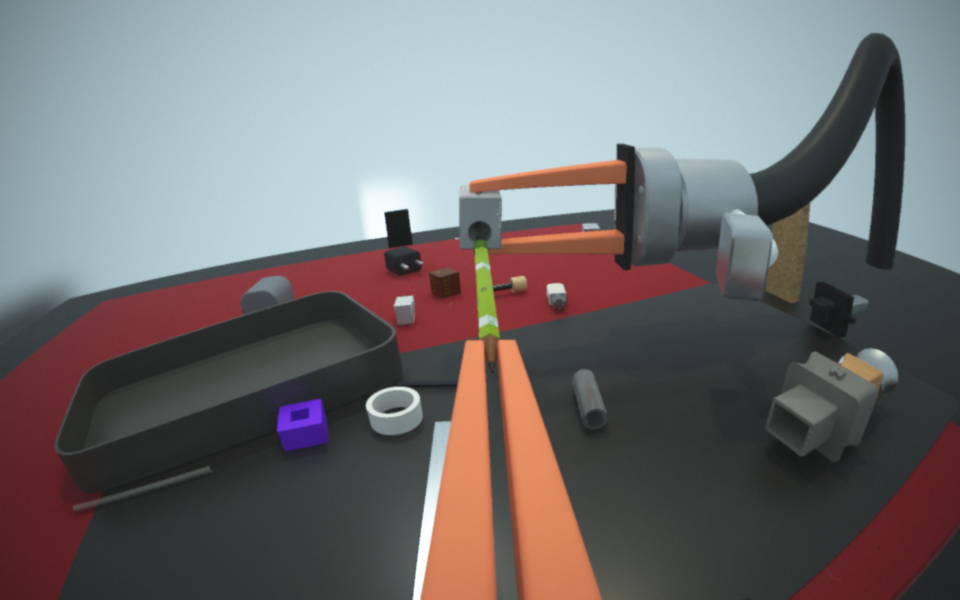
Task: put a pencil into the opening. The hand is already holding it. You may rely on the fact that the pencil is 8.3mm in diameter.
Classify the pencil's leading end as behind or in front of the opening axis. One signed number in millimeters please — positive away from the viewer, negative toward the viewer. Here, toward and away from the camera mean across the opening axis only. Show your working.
Leading end at (480, 245), opening at (479, 232)
Gap along the axis ≈ 11.7 mm
Pushed straight in, it lands at (479, 239)
Its miss has a component of 7.3 px away from the viewer
Scale that way ≈ 1.5 px/mm
Offset = 7.3 / 1.5 = 4.9 mm
So: 4.9
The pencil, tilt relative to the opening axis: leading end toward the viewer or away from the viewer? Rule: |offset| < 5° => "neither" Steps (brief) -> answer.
If it were straight, the pencil would be seen about 18° from end-on
It's seen about 17° from end-on
Its rear end leans 18 - 17 = 1° toward the viewer, so its leading end points away from the viewer
So: neither
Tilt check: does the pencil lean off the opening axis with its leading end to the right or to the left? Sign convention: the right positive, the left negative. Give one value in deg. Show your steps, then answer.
Leading end at (480, 245)
50 mm back along its center line: (483, 274)
If it were straight, that would be at (482, 276)
The difference has a component of 0.6 px to the right
At about 1.98 px/mm, that's 0.6 / 1.98 = 0.3 mm
Its rear end leans asin(0.3 / 50) = 0° that way
So: 0
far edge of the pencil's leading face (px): (480, 250)
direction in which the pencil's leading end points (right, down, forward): [-0.03, -0.41, 0.91]
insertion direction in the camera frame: [-0.02, -0.43, 0.90]
